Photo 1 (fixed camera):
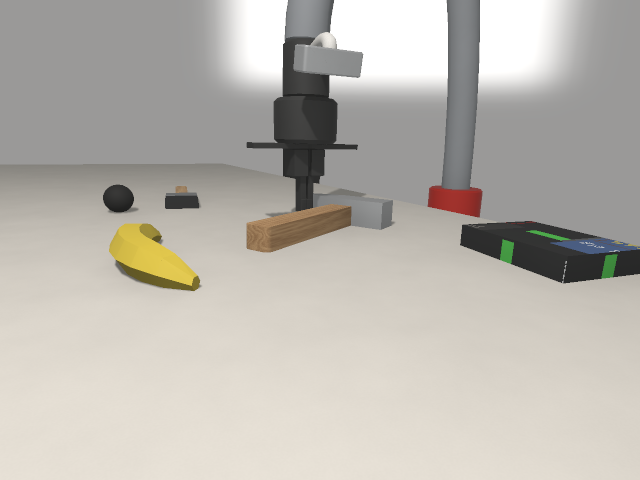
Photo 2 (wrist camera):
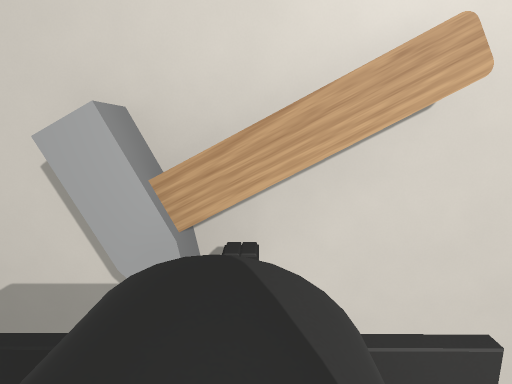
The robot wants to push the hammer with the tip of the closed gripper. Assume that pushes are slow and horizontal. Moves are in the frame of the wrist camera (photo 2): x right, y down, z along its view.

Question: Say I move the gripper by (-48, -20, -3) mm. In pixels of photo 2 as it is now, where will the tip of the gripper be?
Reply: (142, 217)

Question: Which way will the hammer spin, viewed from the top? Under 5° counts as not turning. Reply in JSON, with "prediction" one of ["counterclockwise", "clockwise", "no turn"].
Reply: {"prediction": "clockwise"}

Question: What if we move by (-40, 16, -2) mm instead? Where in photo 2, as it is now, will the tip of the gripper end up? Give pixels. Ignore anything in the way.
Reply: (160, 289)

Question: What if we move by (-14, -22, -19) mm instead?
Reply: (208, 215)
